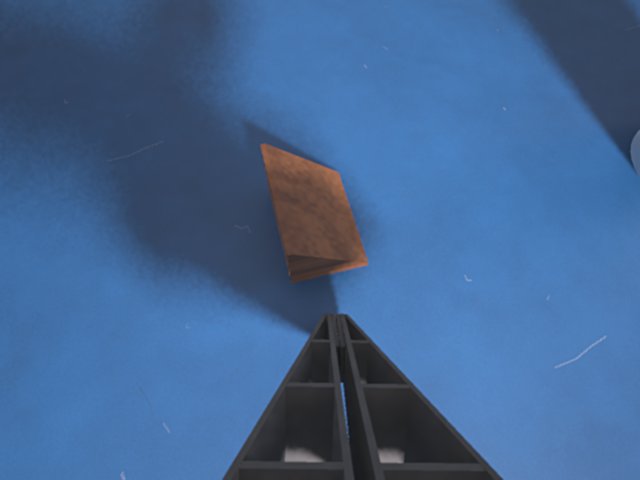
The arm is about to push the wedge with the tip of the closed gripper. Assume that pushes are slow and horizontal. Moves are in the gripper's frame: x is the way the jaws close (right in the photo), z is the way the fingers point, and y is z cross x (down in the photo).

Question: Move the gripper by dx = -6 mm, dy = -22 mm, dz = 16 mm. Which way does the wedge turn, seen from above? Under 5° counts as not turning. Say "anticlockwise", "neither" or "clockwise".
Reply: neither

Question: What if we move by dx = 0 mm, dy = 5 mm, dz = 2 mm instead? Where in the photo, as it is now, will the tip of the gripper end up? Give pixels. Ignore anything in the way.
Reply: (334, 339)

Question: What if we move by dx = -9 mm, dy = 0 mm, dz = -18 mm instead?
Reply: (313, 352)
